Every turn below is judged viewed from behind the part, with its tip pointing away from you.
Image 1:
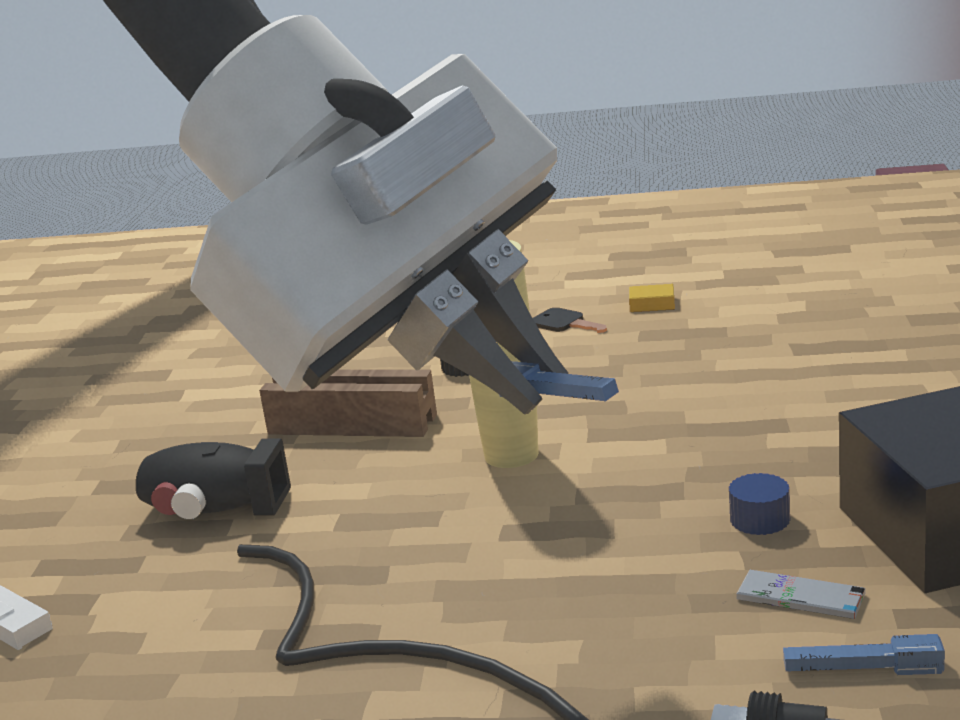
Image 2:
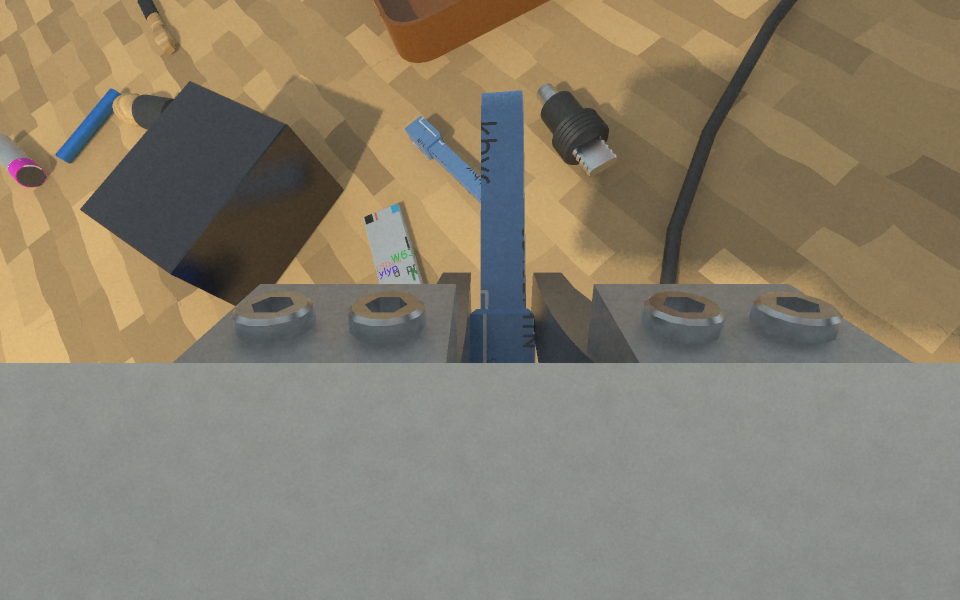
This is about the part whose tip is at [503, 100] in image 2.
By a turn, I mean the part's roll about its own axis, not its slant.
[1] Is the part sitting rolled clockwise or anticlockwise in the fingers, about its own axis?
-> Anticlockwise
